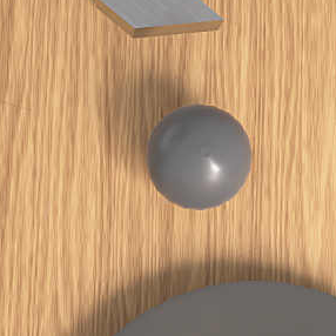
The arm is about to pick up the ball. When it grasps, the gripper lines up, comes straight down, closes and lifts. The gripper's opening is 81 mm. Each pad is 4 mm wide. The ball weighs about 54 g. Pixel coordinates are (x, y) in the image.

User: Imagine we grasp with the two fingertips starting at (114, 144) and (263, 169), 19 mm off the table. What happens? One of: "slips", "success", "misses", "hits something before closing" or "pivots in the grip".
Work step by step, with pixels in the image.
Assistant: Way in: clear.
The fingers overlap it by 36 mm from their tips.
Width at the pads: 55 mm
Once gripped, the pads press on it head-on.
Weight: about 54 g
Center of mass: (198, 157), 1 mm horizontally from the middle of where it's gripped
The pads can hold that.
Answer: success
